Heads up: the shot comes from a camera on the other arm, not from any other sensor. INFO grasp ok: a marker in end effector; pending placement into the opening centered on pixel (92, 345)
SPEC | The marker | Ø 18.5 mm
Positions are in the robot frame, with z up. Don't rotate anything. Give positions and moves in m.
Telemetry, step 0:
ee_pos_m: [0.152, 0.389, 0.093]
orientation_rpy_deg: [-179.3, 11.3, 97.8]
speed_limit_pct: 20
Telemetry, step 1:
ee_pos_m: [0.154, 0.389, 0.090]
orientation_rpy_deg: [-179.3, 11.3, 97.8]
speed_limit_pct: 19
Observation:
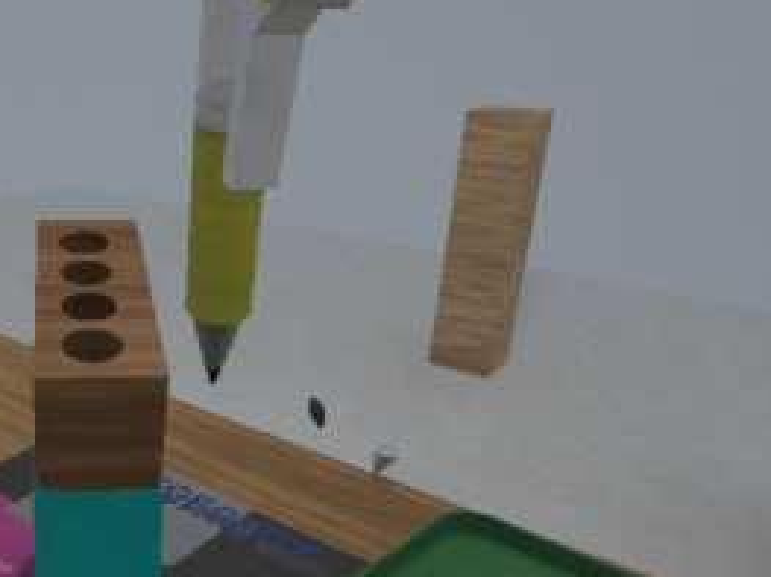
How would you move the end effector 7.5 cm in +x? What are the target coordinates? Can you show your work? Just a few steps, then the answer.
Now at [0.154, 0.389, 0.090]
Move by [0.075, 0.000, 0.000]
x: 0.154 + 0.075 = 0.229
y: 0.389 + 0.000 = 0.389
z: 0.090 + 0.000 = 0.090
So: [0.229, 0.389, 0.090]
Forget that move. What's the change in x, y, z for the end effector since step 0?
[0.002, 0.000, -0.003]
